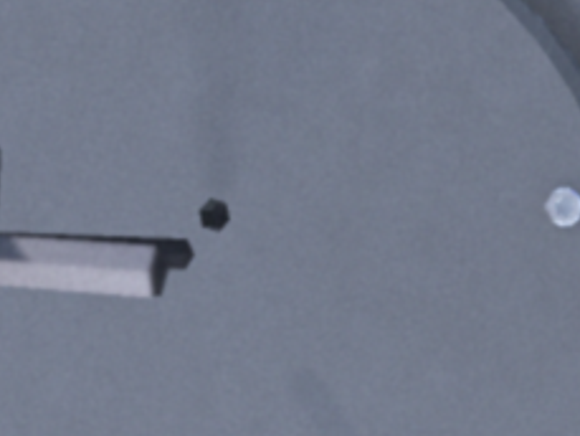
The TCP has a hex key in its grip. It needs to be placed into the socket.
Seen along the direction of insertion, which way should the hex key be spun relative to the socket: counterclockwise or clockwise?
It should be spun clockwise.
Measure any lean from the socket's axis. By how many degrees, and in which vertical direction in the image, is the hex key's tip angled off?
2° down
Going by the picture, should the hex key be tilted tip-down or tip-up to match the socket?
tip-up
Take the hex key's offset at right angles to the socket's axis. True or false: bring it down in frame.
False
